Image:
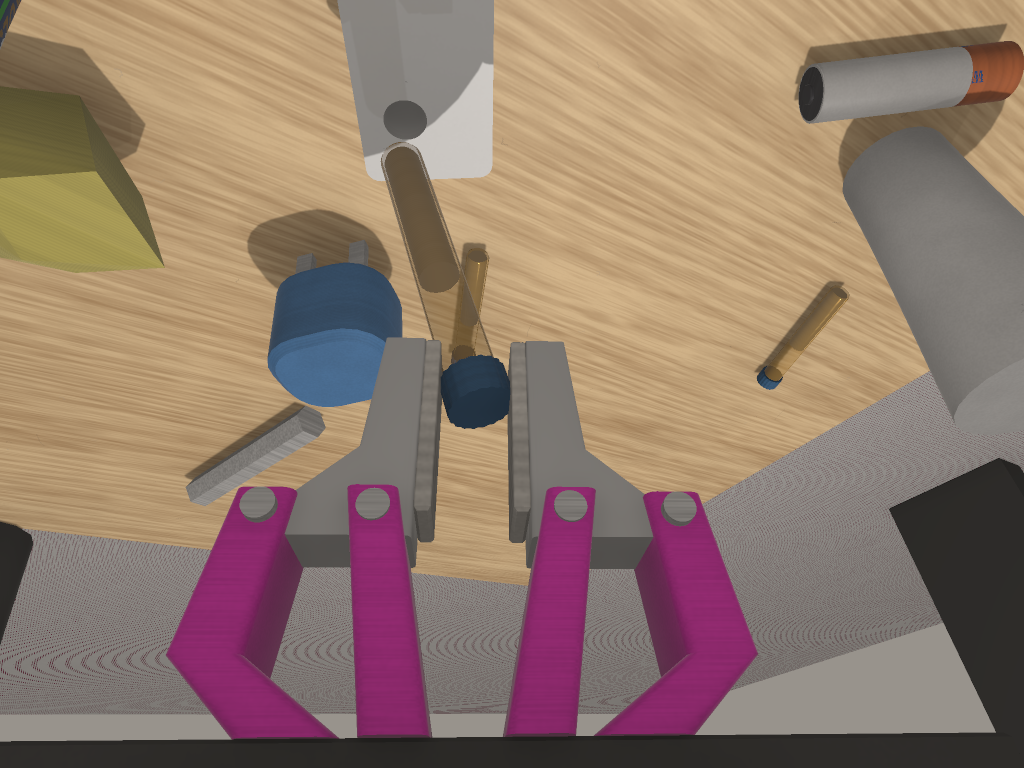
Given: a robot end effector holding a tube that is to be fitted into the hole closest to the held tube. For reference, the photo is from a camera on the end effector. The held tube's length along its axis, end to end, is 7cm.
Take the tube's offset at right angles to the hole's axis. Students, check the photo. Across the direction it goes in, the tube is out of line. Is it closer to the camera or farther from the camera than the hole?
Farther

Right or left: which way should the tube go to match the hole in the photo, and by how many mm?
Right, 1 mm

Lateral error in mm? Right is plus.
-1 mm

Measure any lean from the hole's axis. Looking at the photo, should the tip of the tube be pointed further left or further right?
It should be pointed further right.

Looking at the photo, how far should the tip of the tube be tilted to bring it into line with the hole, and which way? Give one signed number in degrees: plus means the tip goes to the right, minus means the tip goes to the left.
10°
